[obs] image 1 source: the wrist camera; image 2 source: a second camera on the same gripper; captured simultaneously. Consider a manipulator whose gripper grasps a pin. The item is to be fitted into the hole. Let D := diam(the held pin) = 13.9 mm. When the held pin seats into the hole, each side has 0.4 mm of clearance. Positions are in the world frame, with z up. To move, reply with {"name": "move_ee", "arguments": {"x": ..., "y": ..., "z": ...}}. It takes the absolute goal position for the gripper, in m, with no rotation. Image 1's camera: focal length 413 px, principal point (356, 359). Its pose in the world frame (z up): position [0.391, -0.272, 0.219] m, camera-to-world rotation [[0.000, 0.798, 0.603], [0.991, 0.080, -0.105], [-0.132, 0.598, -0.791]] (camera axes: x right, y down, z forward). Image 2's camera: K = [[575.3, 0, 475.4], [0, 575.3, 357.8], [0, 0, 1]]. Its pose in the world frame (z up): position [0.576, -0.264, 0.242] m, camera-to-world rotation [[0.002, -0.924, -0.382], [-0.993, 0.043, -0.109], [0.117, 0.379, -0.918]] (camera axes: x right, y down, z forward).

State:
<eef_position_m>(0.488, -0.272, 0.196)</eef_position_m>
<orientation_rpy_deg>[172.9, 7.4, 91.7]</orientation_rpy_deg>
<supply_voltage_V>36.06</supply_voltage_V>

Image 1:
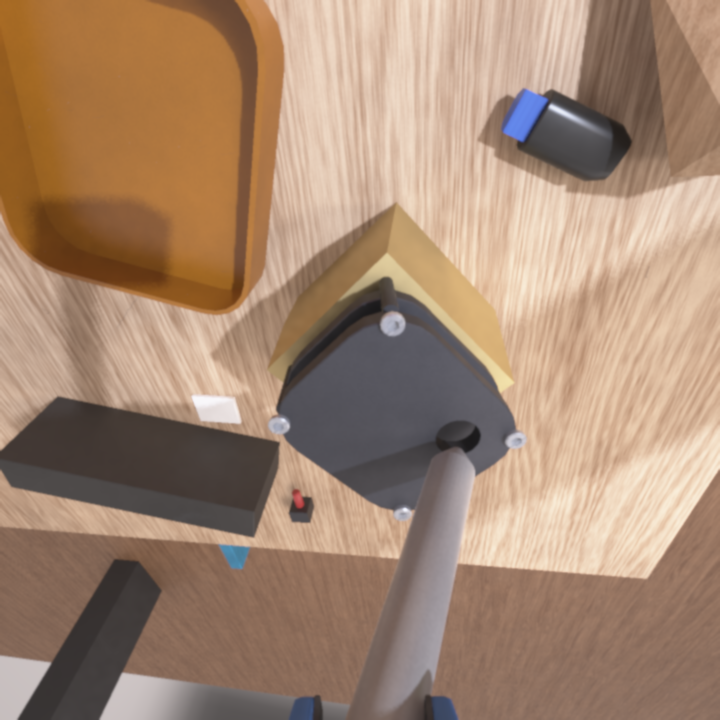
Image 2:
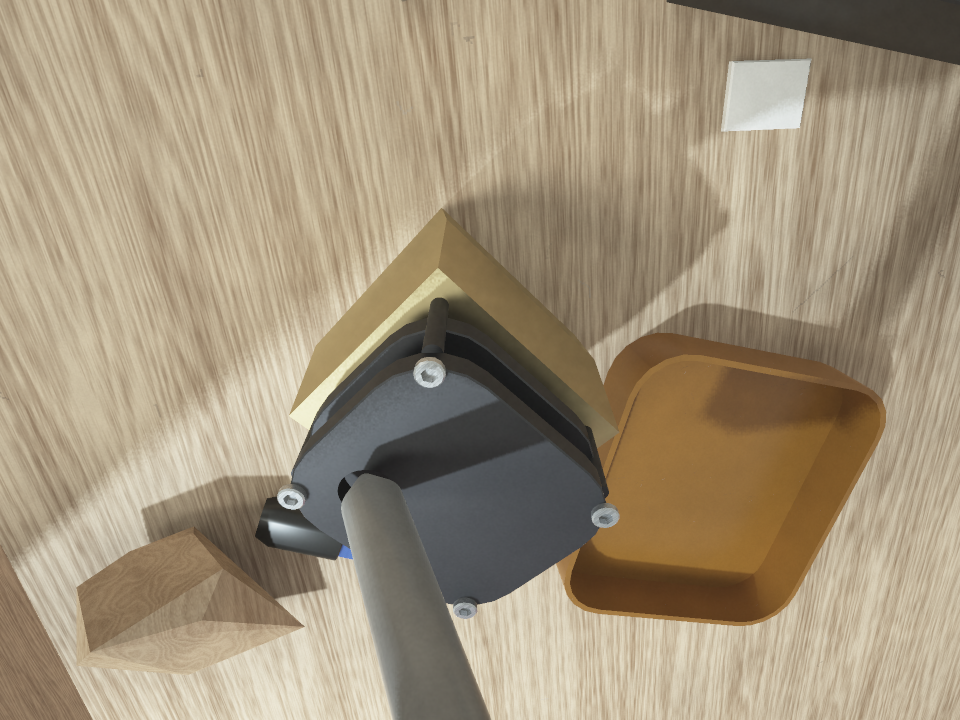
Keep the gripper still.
{"name": "move_ee", "arguments": {"x": 0.488, "y": -0.272, "z": 0.196}}
